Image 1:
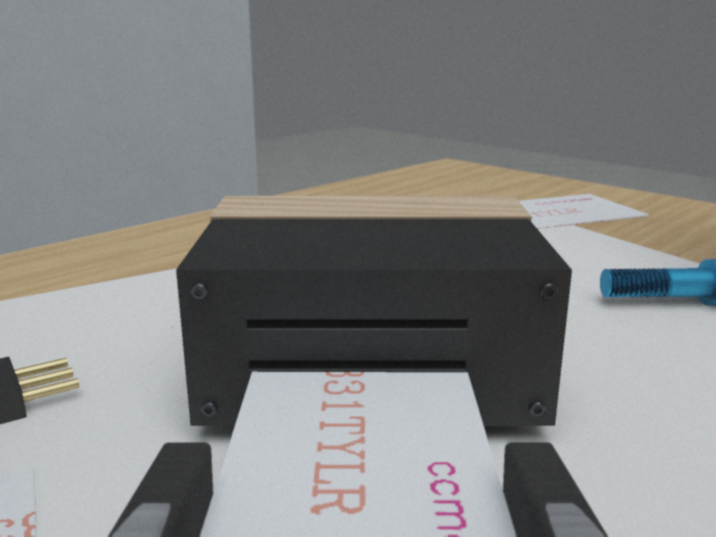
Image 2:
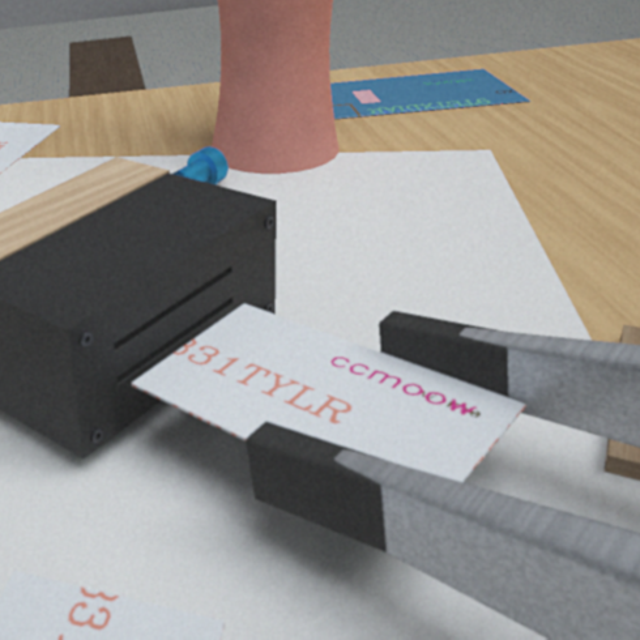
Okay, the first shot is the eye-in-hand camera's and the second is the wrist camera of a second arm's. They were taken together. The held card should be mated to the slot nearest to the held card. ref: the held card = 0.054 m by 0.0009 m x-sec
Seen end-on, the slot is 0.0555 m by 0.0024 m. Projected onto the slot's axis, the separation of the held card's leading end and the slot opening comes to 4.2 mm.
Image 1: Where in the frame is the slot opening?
[357, 365]
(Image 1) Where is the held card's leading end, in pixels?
[359, 373]
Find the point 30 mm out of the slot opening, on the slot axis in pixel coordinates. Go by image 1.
[357, 430]
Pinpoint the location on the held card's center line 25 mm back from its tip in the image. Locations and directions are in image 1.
[359, 428]
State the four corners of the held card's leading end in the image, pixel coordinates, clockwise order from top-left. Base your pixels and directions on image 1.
[258, 371], [461, 372], [461, 375], [258, 374]
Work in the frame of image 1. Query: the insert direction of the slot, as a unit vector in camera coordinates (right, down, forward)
[0.00, -0.34, 0.94]
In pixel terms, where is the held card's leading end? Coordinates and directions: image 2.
[190, 342]
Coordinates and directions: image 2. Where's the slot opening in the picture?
[178, 338]
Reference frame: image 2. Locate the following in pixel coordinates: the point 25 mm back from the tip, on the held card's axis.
[260, 370]
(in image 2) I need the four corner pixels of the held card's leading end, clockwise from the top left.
[134, 380], [241, 305], [241, 307], [134, 383]
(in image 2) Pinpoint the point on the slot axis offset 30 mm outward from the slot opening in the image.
[262, 372]
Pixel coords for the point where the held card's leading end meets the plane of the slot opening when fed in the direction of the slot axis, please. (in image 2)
[180, 337]
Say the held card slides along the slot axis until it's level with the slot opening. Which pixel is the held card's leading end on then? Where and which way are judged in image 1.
[359, 365]
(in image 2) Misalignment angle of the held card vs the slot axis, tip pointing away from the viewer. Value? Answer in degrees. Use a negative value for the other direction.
1
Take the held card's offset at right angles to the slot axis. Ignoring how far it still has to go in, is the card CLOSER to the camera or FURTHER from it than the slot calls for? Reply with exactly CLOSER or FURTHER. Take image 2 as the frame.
FURTHER
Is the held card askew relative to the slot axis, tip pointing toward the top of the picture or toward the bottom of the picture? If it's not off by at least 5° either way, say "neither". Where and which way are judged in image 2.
neither
